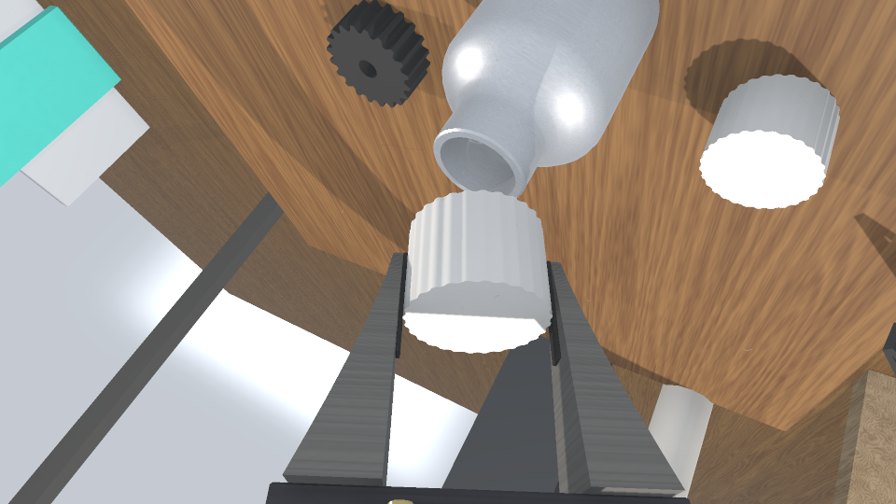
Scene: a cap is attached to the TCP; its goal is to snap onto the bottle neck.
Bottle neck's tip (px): (477, 168)
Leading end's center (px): (475, 235)
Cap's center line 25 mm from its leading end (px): (476, 307)
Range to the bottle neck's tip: 17.1 cm
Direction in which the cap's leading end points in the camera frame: [0.02, -0.81, 0.59]
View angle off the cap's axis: 52°
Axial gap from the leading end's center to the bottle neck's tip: 22 mm
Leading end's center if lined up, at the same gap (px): (445, 219)

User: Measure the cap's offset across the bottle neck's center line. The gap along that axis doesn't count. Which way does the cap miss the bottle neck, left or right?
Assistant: right

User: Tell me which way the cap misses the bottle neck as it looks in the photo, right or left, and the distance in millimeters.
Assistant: Right, 10 millimeters

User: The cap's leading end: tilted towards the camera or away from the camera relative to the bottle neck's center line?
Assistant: Away

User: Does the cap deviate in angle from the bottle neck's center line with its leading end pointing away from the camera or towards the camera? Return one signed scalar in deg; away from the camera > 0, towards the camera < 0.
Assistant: 16

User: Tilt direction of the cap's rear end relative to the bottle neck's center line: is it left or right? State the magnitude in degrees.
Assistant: Right, 24°
